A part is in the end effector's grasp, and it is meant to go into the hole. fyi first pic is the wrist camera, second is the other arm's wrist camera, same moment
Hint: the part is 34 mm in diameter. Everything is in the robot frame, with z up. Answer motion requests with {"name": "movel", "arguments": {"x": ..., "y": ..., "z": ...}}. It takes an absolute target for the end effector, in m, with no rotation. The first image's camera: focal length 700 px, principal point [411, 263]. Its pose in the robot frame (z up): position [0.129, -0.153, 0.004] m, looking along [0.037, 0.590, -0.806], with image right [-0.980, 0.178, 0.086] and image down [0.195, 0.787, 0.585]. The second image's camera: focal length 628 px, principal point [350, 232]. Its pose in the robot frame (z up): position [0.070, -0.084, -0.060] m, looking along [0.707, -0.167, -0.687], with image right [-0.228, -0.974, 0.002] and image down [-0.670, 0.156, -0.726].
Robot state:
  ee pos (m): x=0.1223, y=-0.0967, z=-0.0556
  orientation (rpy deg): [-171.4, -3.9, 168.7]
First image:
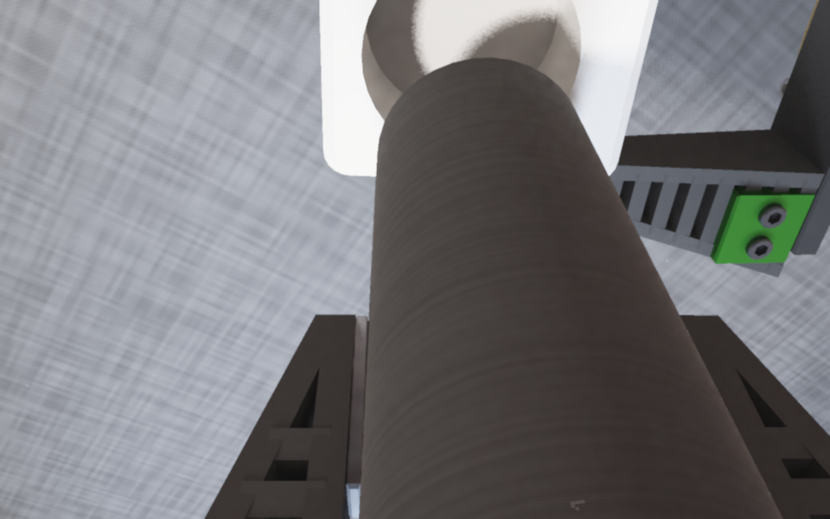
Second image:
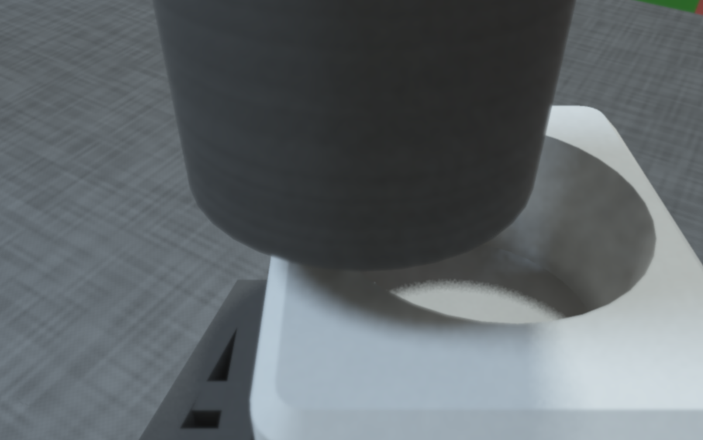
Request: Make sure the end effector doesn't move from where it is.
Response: {"name": "movel", "arguments": {"x": 0.1223, "y": -0.0967, "z": -0.0556}}
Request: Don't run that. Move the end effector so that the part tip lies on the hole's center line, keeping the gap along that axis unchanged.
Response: {"name": "movel", "arguments": {"x": 0.1213, "y": -0.1106, "z": -0.0557}}
